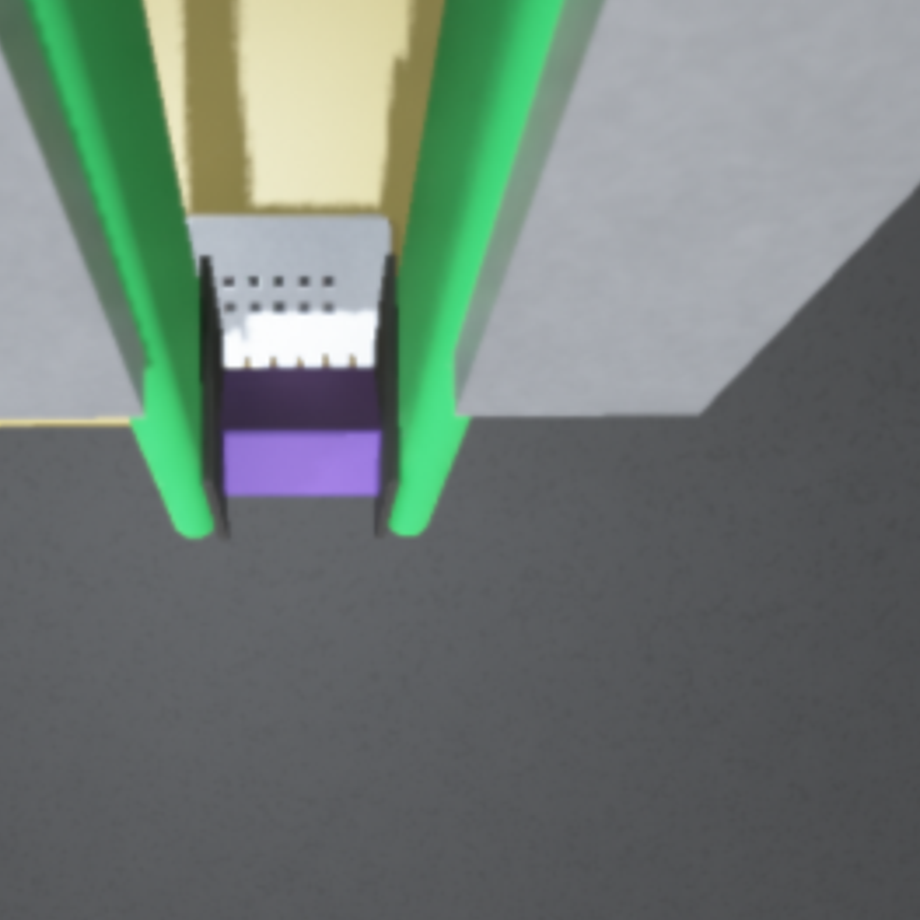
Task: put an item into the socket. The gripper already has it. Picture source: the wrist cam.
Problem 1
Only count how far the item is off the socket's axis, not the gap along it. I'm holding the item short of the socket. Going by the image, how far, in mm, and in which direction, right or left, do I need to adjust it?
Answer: 2 mm, left

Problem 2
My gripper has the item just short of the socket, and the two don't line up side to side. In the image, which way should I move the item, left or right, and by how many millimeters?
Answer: Left, 2 mm

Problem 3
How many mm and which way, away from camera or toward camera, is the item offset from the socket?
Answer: 3 mm away from the camera.
